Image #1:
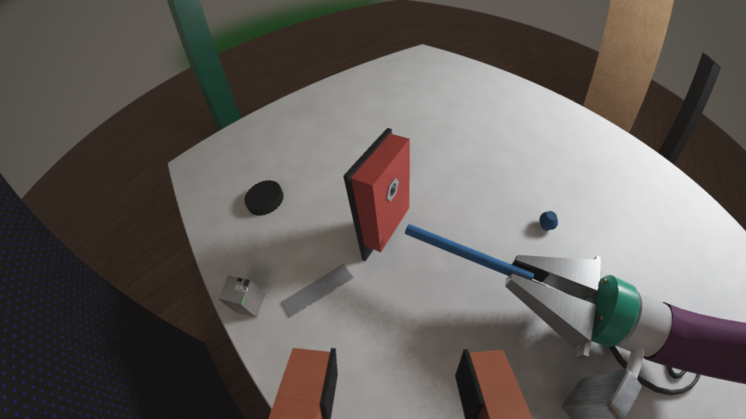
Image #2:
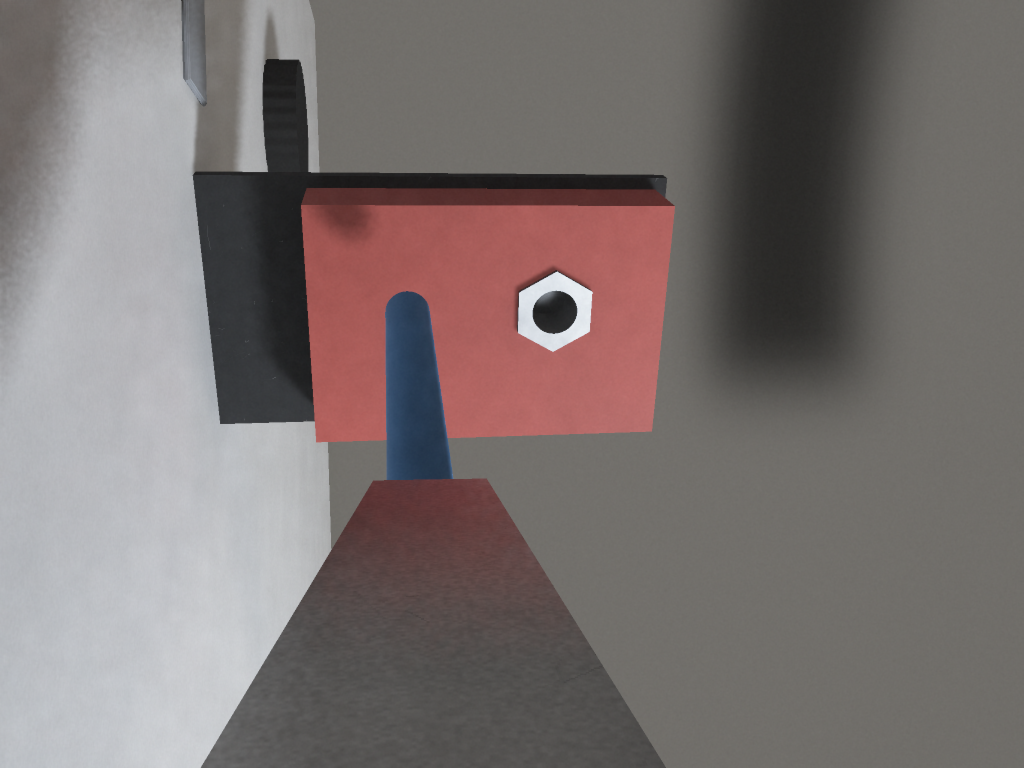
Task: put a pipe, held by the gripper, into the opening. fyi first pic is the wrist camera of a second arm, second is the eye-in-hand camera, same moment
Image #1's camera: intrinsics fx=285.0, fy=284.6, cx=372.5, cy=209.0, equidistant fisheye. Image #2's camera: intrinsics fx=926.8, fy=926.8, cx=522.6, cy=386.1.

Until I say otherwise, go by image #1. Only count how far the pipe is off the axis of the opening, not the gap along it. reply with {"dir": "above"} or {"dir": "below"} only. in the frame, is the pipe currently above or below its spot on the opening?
{"dir": "below"}
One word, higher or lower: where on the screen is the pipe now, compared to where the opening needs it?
lower
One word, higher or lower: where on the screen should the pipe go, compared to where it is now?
higher
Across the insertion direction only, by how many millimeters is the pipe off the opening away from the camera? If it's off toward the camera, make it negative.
+25 mm
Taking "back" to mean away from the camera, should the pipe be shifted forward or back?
forward
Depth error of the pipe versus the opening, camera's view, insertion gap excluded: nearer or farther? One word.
farther
